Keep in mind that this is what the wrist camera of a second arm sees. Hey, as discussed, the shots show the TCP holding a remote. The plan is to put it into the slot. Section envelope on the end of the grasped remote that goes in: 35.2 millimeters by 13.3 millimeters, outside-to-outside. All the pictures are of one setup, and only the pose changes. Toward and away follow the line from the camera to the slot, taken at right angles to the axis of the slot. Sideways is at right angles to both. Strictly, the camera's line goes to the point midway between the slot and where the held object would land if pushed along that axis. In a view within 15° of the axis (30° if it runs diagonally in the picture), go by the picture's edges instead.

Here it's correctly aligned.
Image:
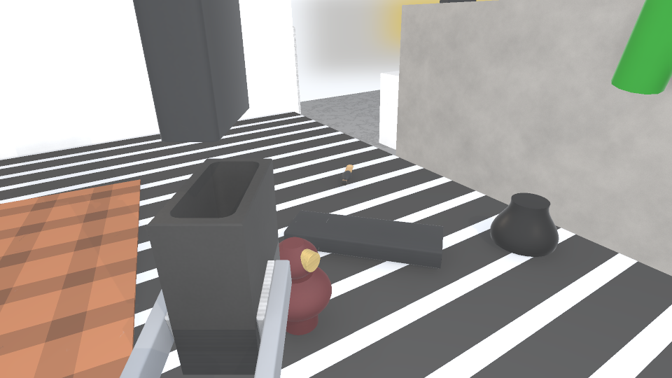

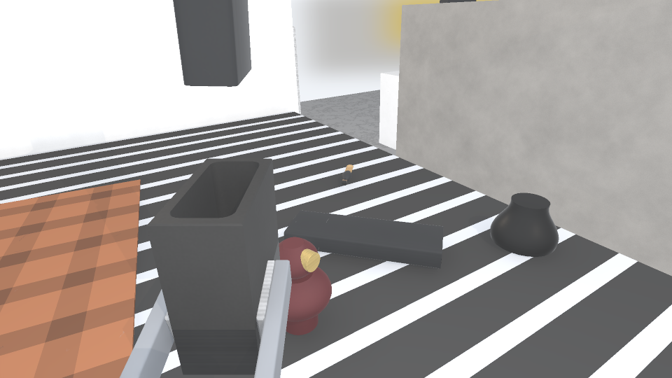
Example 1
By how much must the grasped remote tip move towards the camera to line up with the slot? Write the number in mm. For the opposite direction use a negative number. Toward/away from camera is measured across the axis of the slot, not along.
13.7
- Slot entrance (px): [220, 185]
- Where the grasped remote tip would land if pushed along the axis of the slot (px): [233, 166]
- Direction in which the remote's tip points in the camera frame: [-0.03, 0.91, 0.42]

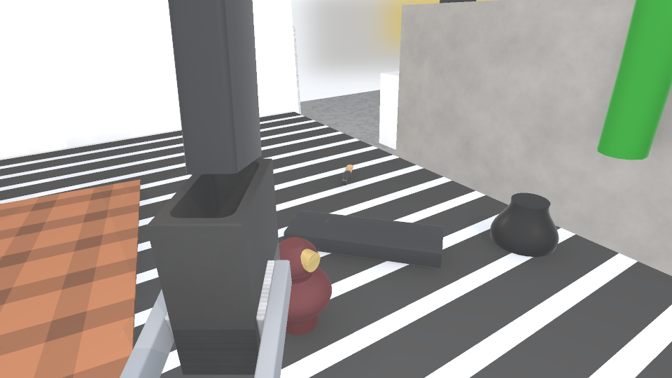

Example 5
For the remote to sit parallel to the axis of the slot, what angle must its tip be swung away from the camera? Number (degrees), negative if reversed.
11

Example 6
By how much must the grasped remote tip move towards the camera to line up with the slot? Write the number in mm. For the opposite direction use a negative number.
6.9
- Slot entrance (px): [220, 185]
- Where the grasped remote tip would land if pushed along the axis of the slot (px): [230, 174]
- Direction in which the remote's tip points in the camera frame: [0.01, 0.97, 0.23]

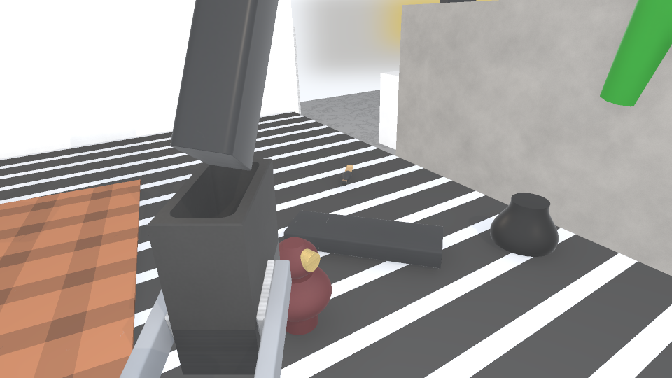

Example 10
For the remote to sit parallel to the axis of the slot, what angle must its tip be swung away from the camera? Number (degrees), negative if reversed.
25

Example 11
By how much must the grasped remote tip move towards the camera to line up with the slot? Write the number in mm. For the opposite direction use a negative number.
-7.3
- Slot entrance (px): [220, 185]
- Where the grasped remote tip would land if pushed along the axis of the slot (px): [222, 195]
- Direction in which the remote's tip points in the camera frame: [-0.14, 0.99, -0.06]

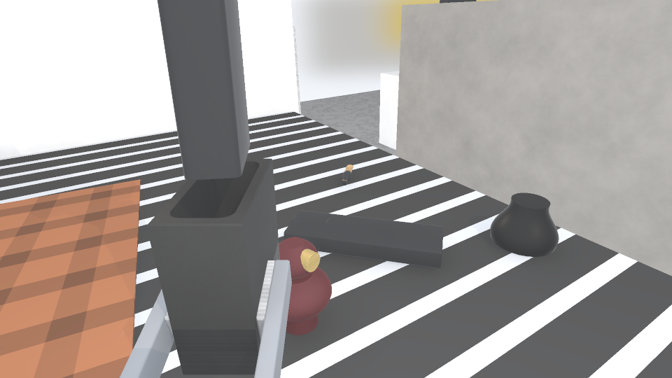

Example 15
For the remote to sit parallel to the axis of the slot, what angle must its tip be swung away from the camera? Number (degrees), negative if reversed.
5

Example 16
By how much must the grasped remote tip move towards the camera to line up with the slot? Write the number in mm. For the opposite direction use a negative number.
0.2
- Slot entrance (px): [220, 185]
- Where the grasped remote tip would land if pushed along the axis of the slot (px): [225, 184]
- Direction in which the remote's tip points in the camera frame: [0.01, 0.94, 0.35]

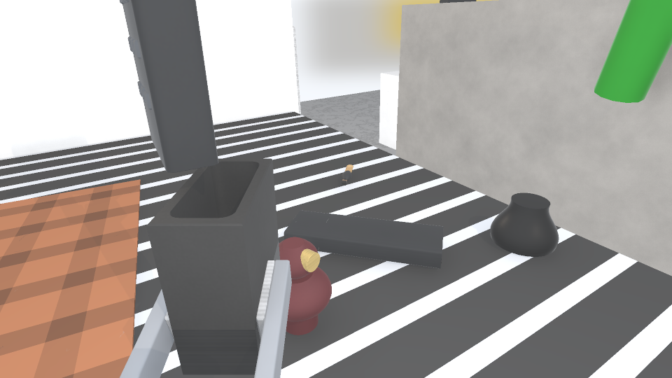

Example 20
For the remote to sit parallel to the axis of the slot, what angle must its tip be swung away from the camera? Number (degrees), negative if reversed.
0

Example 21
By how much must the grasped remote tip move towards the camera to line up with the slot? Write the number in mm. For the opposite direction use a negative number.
12.0
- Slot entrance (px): [220, 185]
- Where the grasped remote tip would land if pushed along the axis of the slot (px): [186, 174]
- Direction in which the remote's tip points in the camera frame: [0.00, 0.91, 0.42]

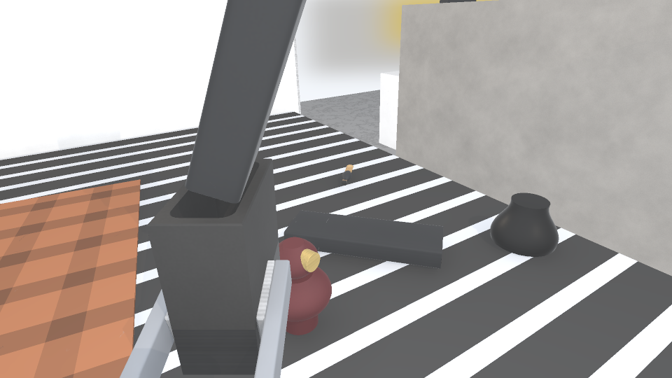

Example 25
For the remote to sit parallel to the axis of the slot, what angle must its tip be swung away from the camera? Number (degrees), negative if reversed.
-10
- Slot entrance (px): [220, 185]
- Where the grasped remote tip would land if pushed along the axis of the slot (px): [229, 185]
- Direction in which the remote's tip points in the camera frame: [-0.37, 0.82, 0.44]

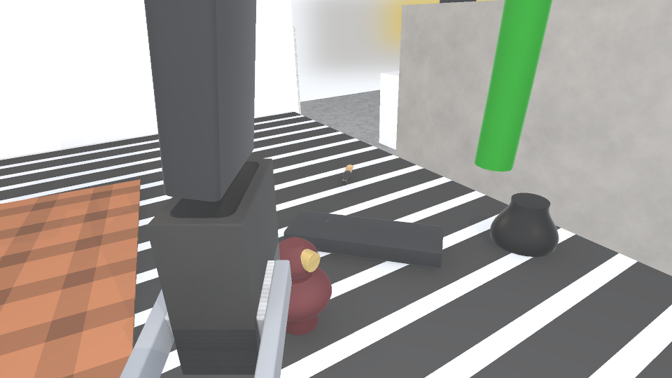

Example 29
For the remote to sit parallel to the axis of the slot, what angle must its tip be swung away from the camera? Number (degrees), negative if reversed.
-5

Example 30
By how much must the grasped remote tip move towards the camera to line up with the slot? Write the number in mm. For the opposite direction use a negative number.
-2.3
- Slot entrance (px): [220, 185]
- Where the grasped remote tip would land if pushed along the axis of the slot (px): [218, 188]
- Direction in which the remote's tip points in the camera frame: [-0.12, 0.88, 0.46]
